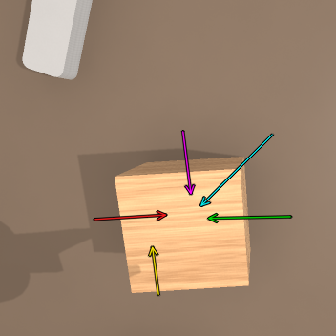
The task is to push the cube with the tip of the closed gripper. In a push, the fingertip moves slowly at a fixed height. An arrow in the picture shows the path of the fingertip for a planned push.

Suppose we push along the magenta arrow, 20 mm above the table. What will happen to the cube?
It slides along with almost no turn.
